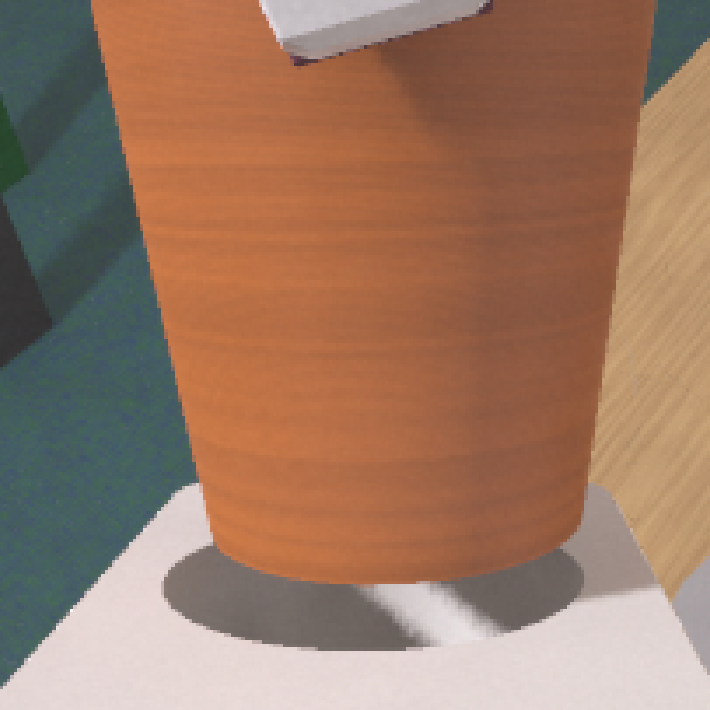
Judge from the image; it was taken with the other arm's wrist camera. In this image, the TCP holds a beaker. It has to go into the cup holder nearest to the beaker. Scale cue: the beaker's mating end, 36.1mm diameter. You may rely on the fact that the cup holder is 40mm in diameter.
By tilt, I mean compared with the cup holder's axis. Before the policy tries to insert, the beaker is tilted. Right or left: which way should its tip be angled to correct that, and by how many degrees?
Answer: Left, 2 degrees
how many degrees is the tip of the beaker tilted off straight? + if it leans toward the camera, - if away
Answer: -3°
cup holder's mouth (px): [375, 572]
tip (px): [397, 514]
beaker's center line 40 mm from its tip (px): [381, 98]
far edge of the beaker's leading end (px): [395, 462]
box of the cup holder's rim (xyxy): [163, 516, 584, 650]
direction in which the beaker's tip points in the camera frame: [0.03, 0.98, 0.19]
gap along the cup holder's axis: 4.8 mm
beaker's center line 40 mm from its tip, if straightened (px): [395, 99]
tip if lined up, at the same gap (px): [375, 523]
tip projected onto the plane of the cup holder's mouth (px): [397, 561]
